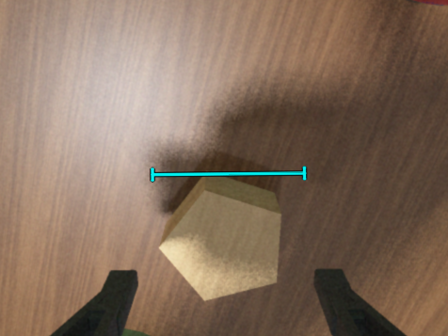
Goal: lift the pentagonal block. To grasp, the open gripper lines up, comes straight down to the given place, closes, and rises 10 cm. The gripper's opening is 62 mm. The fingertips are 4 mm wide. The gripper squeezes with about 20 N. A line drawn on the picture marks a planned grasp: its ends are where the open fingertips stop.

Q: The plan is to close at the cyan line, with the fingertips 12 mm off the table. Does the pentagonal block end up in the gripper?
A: No.
